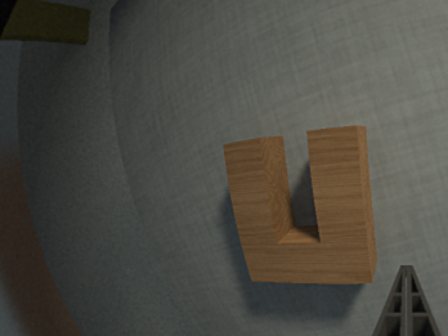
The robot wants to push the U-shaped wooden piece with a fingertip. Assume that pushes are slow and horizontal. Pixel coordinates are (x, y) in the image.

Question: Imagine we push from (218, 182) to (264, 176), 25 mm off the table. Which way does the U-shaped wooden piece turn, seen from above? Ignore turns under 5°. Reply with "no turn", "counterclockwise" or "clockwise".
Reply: clockwise
